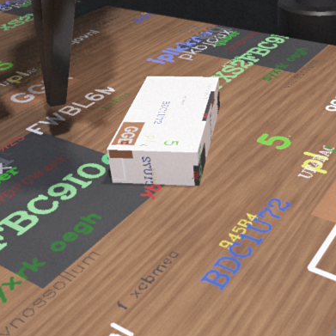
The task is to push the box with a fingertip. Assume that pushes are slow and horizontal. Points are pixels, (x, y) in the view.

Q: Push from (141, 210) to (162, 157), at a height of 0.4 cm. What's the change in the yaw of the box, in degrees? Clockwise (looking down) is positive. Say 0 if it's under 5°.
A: 0
